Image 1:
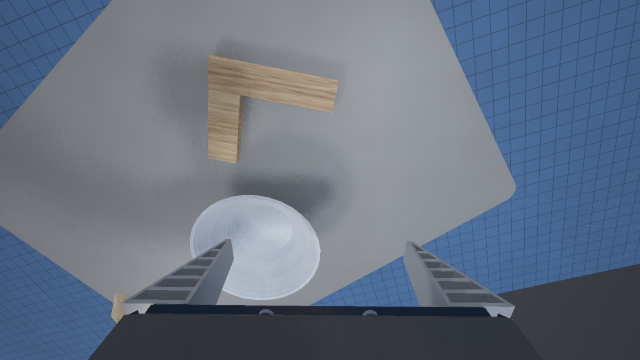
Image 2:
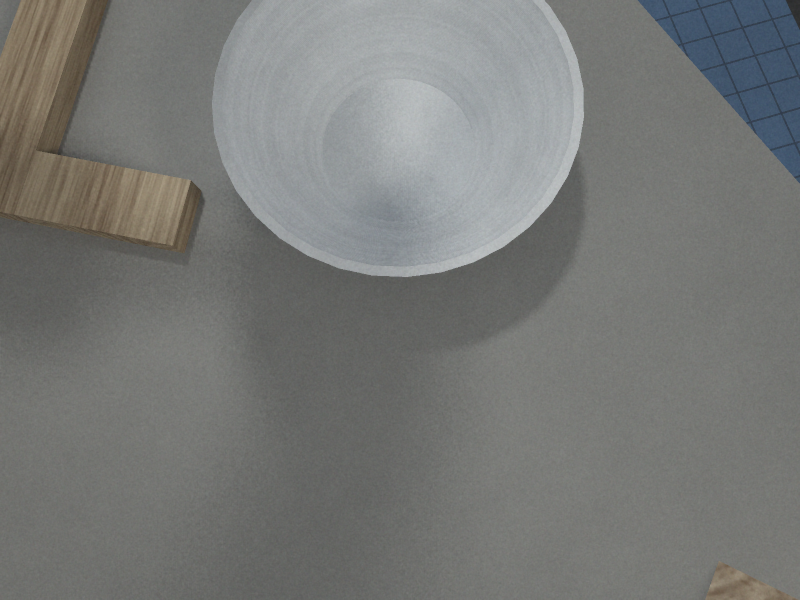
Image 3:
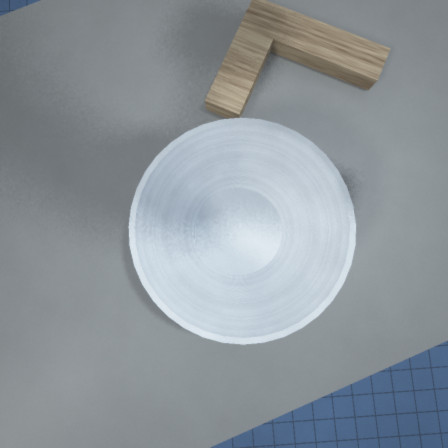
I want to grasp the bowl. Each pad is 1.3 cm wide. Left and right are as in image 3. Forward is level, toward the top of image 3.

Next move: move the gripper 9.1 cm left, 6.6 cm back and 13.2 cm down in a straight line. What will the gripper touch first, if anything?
The bowl
